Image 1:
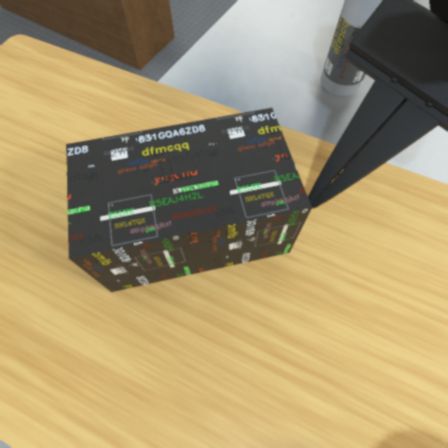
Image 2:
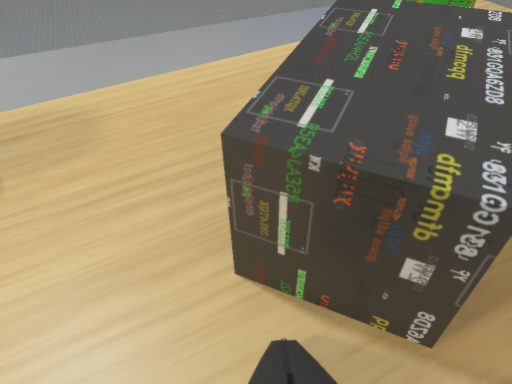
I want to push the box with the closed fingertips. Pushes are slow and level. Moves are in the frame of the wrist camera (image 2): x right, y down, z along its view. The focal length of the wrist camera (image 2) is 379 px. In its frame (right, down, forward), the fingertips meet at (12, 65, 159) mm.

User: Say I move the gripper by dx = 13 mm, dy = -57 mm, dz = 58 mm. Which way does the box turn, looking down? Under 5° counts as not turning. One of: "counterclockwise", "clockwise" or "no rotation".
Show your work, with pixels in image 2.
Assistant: The push goes from (283, 348) to (298, 206).
In image 2, it goes mostly up.
The center of mass is at (379, 137). Projected to the push's height, it's at (367, 183).
The push's line passes left of the center of mass.
Pushing up, left of the center of mass, turns it clockwise.
Answer: clockwise

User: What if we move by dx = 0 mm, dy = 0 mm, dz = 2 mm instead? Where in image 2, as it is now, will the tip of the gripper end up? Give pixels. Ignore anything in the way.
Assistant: (283, 345)

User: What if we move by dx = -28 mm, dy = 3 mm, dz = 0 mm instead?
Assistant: (216, 355)
